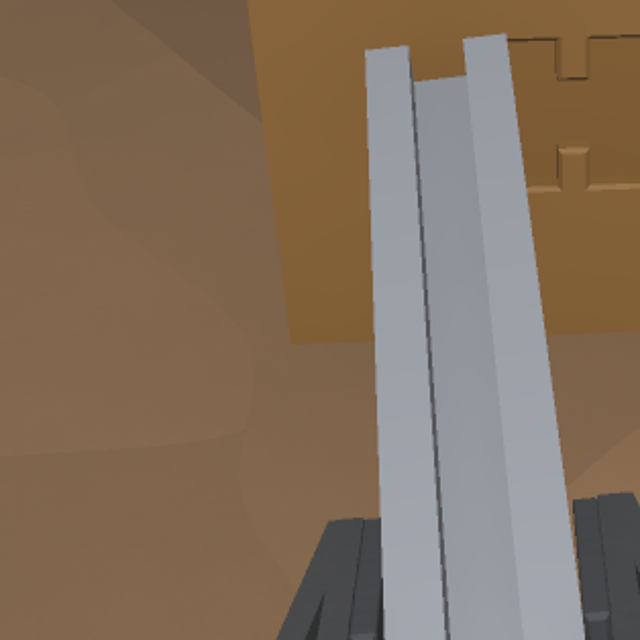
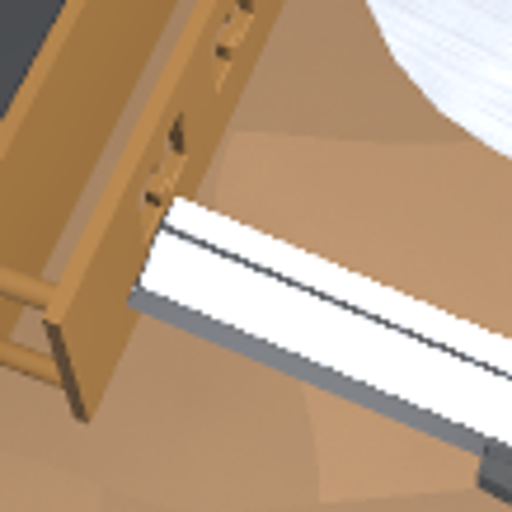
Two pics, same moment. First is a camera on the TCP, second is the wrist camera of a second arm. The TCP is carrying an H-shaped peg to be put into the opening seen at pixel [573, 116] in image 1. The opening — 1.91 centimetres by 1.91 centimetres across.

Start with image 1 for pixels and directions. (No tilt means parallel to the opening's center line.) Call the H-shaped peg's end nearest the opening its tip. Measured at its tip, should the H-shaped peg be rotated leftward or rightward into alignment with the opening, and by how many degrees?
Rightward, 2°
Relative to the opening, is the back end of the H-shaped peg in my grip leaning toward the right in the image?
Yes
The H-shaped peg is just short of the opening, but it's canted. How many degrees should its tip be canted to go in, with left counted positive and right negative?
-2°
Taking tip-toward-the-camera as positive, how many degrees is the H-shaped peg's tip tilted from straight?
15 degrees
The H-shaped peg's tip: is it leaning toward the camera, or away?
toward
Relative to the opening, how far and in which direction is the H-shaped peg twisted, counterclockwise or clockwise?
It's twisted 4° counterclockwise.
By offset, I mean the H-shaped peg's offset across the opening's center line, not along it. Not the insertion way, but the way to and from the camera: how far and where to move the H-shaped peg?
5.0 mm farther from the camera
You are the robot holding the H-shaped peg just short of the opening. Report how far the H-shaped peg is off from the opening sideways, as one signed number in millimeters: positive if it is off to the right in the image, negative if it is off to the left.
-16.0 mm
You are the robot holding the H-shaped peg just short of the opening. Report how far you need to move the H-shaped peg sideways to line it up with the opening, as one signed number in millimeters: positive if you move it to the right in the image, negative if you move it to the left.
+16.0 mm
